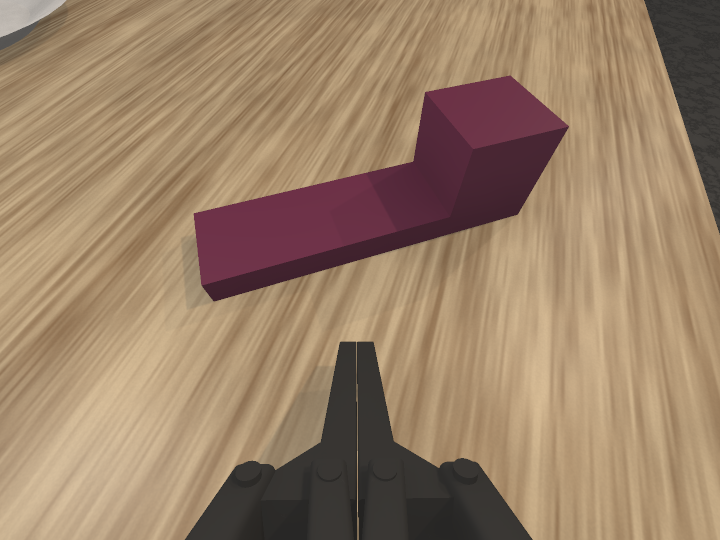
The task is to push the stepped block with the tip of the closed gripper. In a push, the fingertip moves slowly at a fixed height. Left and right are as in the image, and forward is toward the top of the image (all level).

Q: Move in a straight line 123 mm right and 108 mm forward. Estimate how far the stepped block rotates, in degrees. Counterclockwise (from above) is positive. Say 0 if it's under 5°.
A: 0

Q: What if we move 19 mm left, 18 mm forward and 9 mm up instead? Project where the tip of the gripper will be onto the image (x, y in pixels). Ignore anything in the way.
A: [306, 302]

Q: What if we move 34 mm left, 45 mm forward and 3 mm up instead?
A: [277, 251]
